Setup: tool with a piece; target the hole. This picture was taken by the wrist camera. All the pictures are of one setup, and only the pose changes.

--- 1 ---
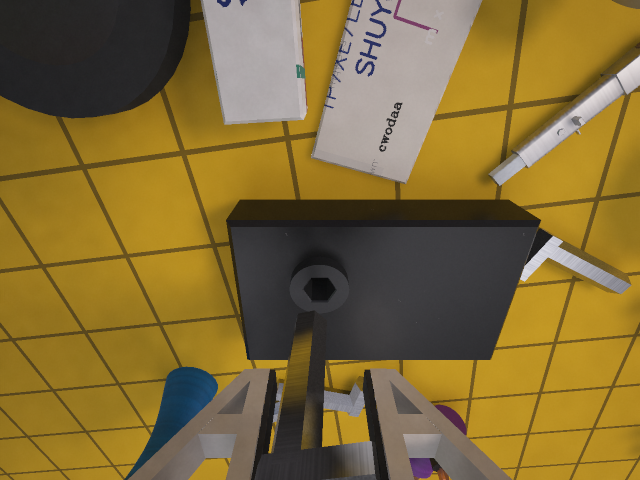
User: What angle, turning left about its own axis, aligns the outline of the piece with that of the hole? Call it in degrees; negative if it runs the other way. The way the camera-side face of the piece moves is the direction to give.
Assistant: -15
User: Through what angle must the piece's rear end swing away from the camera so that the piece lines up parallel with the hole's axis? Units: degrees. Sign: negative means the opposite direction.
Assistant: 4
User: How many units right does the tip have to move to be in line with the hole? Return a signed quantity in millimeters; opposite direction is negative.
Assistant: 2.0
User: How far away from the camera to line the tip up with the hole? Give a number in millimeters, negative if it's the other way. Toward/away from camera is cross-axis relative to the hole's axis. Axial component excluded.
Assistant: -1.7
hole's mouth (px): (319, 290)
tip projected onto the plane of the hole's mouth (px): (311, 295)

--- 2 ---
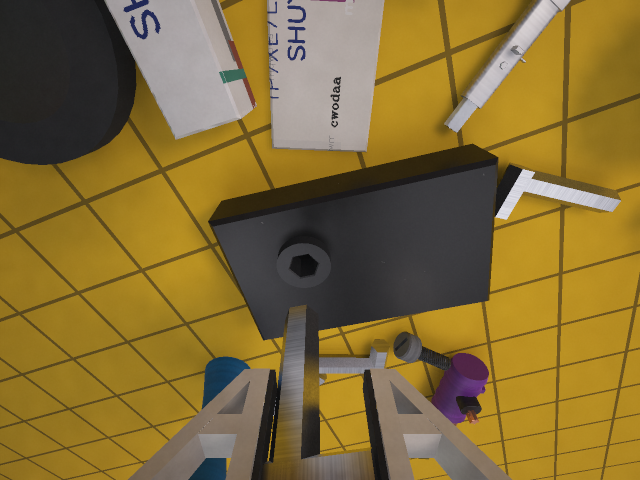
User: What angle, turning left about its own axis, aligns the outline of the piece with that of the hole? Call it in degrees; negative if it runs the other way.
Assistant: 0
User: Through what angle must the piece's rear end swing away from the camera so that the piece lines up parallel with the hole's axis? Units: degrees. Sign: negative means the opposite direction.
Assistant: 0
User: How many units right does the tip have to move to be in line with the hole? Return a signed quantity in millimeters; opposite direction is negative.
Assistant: -0.1
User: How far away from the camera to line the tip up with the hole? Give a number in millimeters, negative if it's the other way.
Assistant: -0.1
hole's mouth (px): (303, 266)
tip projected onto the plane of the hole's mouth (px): (304, 266)

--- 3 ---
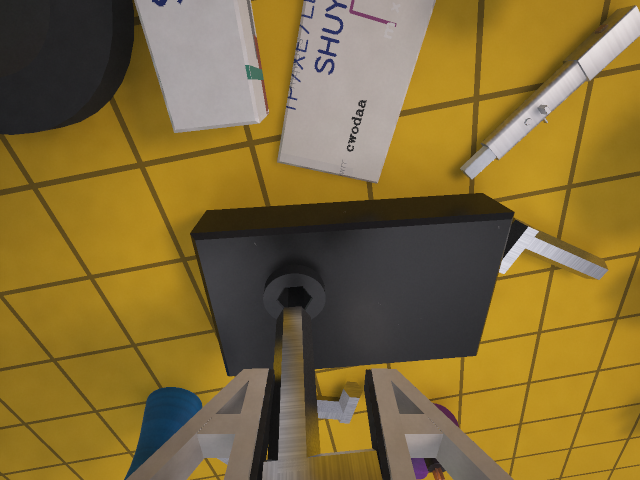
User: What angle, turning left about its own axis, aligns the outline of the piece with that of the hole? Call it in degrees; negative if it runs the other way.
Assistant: 0
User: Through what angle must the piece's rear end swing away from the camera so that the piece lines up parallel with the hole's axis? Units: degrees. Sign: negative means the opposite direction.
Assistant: -2
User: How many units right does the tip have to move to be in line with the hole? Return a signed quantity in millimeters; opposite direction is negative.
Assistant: 0.1
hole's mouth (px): (294, 299)
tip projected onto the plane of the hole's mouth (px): (294, 299)

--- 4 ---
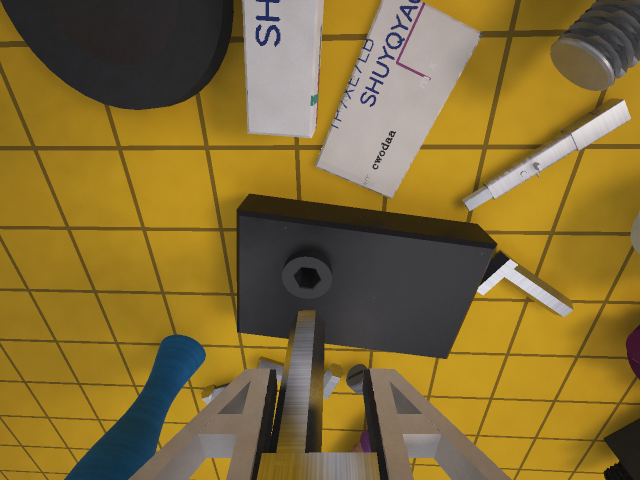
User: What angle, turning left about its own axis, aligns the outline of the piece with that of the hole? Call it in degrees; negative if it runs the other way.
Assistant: -11
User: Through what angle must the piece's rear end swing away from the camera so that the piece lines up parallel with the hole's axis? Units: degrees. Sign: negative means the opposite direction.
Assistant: 2
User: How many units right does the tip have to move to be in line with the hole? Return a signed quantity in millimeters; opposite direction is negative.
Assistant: -2.0
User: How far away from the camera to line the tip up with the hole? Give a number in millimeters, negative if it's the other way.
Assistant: 4.6
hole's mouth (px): (306, 278)
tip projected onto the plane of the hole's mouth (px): (315, 266)

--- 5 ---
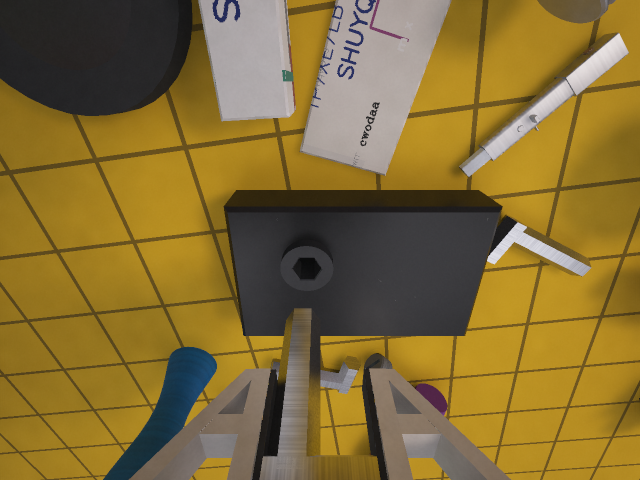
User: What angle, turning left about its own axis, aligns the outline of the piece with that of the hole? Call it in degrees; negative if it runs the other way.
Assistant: 0
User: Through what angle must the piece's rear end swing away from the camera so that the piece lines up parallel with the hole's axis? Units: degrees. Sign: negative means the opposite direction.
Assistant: 0
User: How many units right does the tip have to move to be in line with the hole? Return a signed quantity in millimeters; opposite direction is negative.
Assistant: 0.0
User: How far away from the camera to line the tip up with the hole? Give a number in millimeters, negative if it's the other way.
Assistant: 0.0
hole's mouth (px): (306, 269)
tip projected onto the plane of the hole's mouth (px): (306, 269)

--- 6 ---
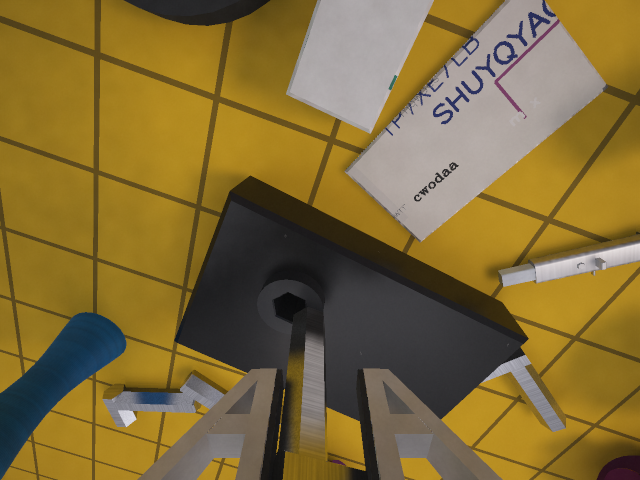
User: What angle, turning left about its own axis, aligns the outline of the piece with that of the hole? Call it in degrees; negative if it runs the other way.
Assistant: -2
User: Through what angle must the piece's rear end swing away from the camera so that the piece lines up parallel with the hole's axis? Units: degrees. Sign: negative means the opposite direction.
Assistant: -1
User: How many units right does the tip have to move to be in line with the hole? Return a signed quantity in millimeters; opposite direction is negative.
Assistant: -5.1
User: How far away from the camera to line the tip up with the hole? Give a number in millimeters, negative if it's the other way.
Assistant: -1.1
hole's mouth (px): (289, 308)
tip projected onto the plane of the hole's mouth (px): (309, 317)

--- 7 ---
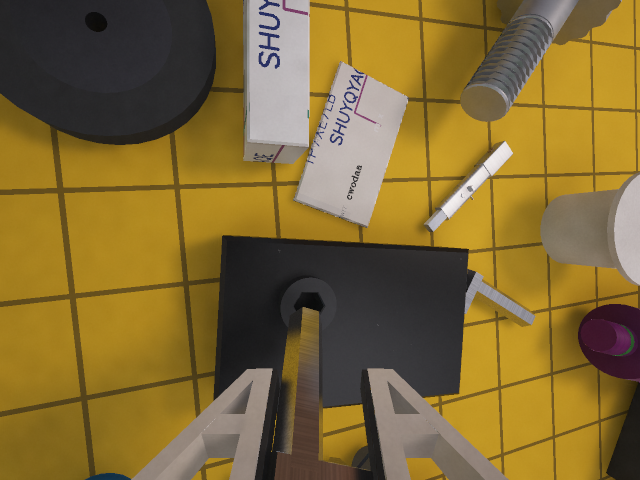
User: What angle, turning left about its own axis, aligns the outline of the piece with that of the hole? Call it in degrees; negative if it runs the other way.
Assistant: 13
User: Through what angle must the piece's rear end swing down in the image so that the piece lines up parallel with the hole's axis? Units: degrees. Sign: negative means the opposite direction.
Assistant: -25
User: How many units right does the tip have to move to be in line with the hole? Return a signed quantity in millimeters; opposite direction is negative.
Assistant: 3.5
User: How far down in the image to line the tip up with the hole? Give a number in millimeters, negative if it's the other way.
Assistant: -0.1
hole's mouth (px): (309, 306)
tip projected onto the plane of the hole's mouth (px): (296, 307)

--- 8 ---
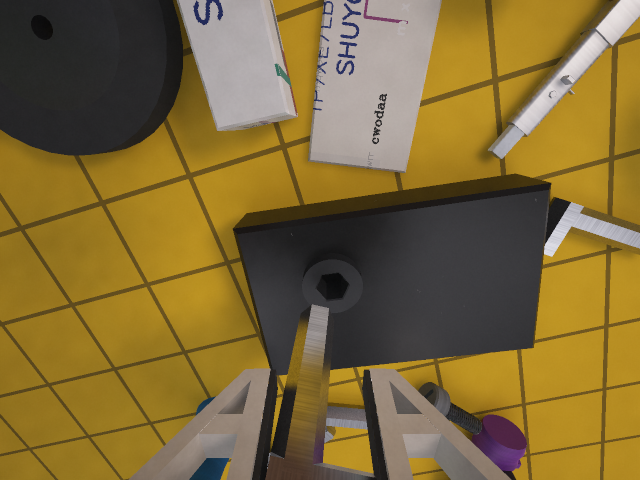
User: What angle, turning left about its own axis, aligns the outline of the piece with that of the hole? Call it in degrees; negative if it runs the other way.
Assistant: 21
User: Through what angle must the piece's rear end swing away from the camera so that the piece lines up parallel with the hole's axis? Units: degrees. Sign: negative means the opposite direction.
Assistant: -10
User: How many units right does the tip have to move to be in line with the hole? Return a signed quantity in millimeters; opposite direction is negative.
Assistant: 3.6
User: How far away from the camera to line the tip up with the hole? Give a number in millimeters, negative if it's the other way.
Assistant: -2.4
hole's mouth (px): (332, 287)
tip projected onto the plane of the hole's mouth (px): (318, 295)
